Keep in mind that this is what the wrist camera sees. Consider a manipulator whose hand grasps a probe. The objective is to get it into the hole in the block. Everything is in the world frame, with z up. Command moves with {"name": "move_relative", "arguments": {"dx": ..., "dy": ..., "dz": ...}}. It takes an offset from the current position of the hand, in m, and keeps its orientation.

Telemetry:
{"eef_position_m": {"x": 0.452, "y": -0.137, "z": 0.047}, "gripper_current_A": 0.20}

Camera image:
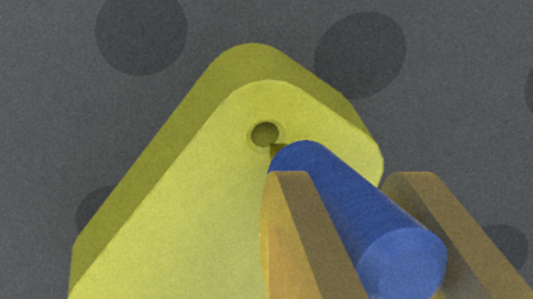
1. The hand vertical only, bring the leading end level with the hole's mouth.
{"name": "move_relative", "arguments": {"dx": 0.000, "dy": 0.000, "dz": 0.000}}
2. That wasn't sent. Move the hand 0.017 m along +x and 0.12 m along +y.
{"name": "move_relative", "arguments": {"dx": 0.017, "dy": 0.120, "dz": 0.000}}
